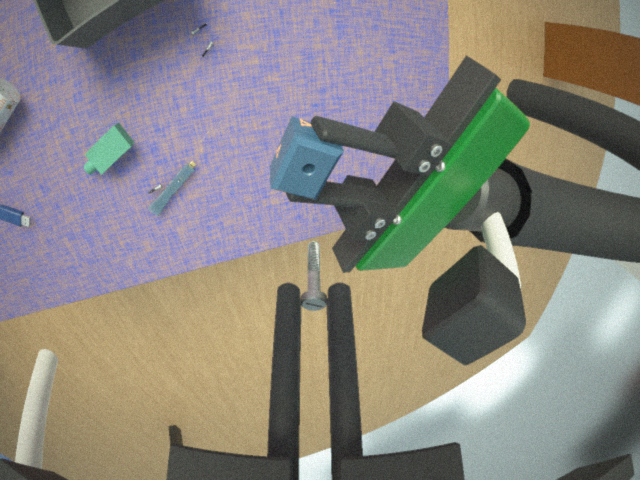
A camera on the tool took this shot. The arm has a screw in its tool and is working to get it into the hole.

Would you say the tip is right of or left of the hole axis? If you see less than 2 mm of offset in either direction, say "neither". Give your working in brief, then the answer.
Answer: Tip at [313, 245], hole at [308, 169]
Gap along the axis ≈ 33.7 mm
Pushed straight in, it lands at [300, 167]
Its miss has a component of 7.4 px left
Scale that way ≈ 3.0 px/mm
Offset = 7.4 / 3.0 = 2.5 mm
Answer: Left

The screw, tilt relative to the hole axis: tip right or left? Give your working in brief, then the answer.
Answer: Tip at [313, 245]
10 mm back along its center line: [313, 277]
If it were straight, that would be at [319, 278]
The difference has a component of 5.0 px left
At about 4.34 px/mm, that's 5.0 / 4.34 = 1.2 mm
Its tail end leans asin(1.2 / 10) = 7° that way, so its tip points right
Answer: Right

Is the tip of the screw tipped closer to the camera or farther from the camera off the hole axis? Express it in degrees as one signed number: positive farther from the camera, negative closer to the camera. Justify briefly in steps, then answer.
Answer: If it were straight, the screw would be seen about 51° from end-on
It's seen about 48° from end-on
Its tail end leans 51 - 48 = 3° closer to the camera, so its tip points farther from the camera
Answer: 3

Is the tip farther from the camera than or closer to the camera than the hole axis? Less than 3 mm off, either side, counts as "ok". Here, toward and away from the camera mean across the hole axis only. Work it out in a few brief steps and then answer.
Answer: Tip at [313, 245], hole at [308, 169]
Gap along the axis ≈ 33.7 mm
Pushed straight in, it lands at [300, 167]
Its miss has a component of 3.8 px closer to the camera
Scale that way ≈ 2.41 px/mm
Offset = 3.8 / 2.41 = 1.6 mm
Answer: ok

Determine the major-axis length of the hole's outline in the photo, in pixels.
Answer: 12 px

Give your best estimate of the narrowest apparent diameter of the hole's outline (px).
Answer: 10 px

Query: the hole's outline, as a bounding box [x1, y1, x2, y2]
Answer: [302, 164, 314, 174]

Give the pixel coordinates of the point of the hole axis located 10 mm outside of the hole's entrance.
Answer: [312, 188]

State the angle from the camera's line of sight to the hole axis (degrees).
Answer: 36 degrees

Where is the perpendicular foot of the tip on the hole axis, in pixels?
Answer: [323, 247]
